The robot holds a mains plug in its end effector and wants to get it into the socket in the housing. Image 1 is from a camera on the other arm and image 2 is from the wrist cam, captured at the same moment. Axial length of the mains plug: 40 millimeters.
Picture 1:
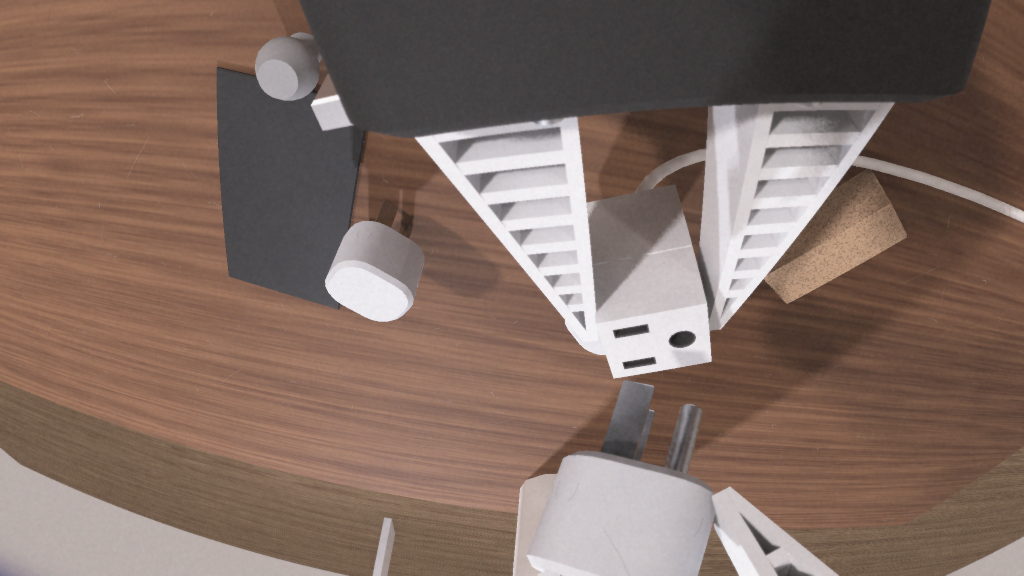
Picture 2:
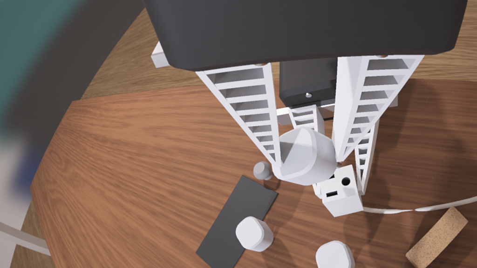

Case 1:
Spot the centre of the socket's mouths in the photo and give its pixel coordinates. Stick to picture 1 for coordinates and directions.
(657, 344)

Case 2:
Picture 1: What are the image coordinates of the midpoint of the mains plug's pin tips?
(664, 401)

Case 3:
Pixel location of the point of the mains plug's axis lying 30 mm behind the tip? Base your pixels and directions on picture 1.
(621, 542)

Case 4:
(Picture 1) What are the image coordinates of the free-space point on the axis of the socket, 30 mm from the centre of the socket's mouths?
(672, 462)

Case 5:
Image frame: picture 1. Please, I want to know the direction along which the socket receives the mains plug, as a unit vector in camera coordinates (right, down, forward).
[0.05, -0.73, 0.68]

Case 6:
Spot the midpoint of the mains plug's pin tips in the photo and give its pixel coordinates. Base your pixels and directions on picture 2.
(331, 167)

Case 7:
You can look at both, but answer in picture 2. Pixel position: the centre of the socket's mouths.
(337, 183)

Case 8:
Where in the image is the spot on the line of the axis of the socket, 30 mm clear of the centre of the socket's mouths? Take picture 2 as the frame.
(328, 166)

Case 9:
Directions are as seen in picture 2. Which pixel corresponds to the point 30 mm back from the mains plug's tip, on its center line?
(302, 156)

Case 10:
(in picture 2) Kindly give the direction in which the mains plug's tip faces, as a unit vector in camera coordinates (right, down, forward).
[0.78, 0.29, 0.56]

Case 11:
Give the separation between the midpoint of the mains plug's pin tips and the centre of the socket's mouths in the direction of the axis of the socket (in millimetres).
18 mm

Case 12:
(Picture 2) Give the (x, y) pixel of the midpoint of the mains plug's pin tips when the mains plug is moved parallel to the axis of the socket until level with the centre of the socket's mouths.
(336, 177)

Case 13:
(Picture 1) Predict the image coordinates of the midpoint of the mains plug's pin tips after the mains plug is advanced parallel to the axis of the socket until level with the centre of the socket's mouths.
(655, 332)

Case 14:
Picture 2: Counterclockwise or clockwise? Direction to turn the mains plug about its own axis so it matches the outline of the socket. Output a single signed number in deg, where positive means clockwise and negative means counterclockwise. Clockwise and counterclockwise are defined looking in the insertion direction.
-7

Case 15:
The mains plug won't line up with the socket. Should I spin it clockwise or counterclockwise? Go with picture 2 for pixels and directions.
Spin it 7° counterclockwise.

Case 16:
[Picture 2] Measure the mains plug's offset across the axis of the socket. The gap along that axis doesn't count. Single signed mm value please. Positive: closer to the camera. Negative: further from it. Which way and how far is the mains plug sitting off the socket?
-4

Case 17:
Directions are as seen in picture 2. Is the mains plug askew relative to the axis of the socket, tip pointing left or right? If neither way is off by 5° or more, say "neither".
right

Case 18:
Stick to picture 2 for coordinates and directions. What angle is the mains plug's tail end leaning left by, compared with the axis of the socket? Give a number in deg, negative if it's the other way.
22
